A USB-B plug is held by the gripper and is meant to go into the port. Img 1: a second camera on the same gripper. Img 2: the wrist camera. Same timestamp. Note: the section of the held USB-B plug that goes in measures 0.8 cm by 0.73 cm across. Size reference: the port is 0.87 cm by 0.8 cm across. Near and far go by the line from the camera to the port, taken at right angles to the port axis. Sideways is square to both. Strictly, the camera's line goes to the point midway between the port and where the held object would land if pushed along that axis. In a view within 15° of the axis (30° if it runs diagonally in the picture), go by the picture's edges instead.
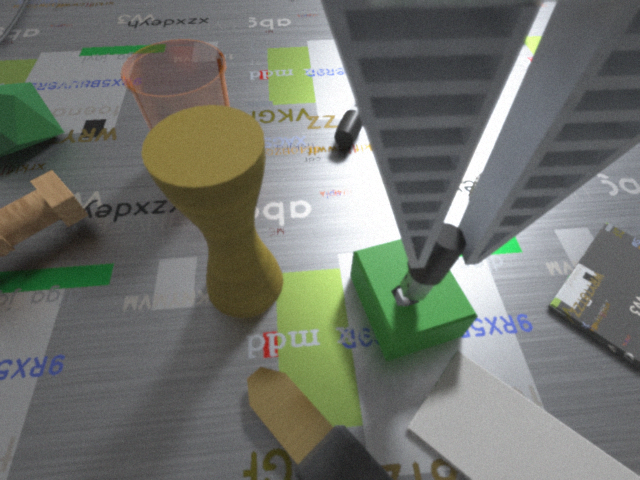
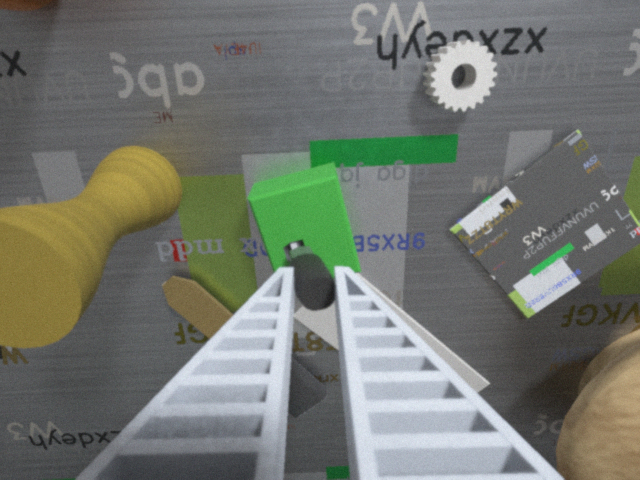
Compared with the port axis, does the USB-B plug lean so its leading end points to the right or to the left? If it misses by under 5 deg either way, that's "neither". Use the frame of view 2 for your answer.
Left

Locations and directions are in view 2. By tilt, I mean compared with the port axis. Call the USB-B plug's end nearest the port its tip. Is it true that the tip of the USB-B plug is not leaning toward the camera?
Yes

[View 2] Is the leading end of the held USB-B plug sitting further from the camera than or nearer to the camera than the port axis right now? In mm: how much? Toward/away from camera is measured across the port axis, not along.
Further, 0.1 mm

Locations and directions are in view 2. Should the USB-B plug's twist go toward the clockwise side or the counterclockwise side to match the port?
counterclockwise

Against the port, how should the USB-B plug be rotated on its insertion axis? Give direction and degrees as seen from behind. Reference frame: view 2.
Anticlockwise 14°

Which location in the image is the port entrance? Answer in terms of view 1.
(404, 295)

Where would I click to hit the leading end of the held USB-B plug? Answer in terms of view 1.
(410, 290)

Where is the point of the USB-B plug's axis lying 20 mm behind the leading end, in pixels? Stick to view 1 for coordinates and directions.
(434, 256)

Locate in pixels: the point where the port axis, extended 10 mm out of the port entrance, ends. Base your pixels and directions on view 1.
(409, 281)

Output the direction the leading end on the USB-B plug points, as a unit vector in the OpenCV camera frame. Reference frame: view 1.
[-0.21, 0.64, 0.74]

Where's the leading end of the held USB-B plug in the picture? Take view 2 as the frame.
(299, 256)

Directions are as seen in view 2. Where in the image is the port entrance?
(295, 252)

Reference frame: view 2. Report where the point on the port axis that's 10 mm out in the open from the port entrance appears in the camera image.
(294, 264)

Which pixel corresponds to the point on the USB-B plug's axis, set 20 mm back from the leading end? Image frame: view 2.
(311, 279)

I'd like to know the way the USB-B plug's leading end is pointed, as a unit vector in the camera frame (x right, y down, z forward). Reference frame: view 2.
[-0.23, -0.32, 0.92]

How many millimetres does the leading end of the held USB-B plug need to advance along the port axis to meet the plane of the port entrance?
3.5 mm

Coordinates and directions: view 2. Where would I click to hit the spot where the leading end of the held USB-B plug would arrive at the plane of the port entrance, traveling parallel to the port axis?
(299, 252)

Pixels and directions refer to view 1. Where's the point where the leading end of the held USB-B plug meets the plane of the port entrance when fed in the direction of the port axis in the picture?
(408, 295)

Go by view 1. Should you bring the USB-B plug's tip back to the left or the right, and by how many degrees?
The right, 8°

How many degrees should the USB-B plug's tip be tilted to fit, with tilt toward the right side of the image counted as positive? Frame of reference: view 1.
8°
